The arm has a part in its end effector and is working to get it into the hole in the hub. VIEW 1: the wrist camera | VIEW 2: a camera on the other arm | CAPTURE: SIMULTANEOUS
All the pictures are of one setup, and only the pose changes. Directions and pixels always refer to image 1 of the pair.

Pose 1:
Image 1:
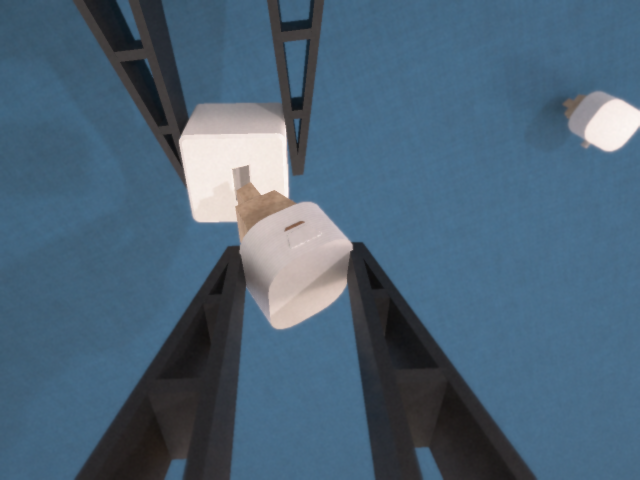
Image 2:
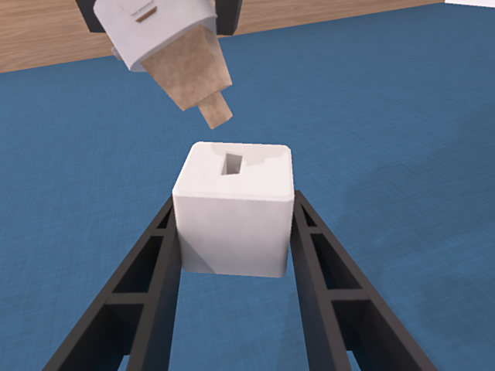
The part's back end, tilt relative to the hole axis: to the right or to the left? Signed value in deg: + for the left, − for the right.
-33
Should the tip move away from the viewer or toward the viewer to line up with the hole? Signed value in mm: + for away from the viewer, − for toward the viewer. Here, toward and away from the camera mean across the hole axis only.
2.6
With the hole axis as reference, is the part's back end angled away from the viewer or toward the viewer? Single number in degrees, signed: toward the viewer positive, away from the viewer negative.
-8
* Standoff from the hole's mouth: 12.6 mm

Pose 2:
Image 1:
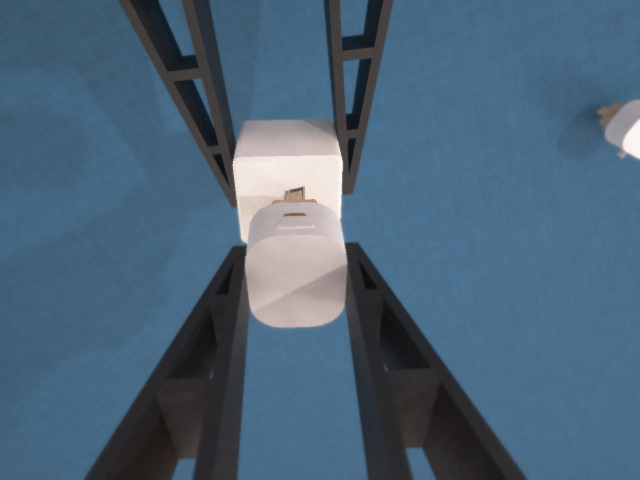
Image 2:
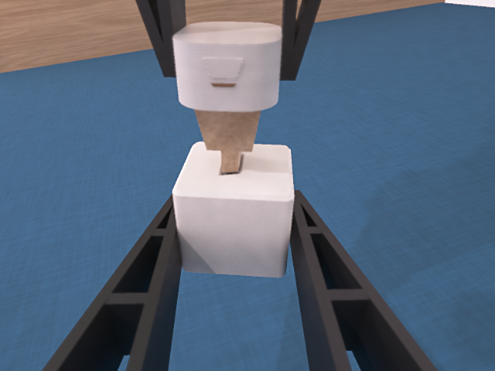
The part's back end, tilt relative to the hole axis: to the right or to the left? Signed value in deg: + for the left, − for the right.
0
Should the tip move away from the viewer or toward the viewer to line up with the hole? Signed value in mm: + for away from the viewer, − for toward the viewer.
0.0
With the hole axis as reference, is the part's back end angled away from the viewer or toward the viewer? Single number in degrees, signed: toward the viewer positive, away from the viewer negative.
0
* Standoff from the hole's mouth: 0.2 mm
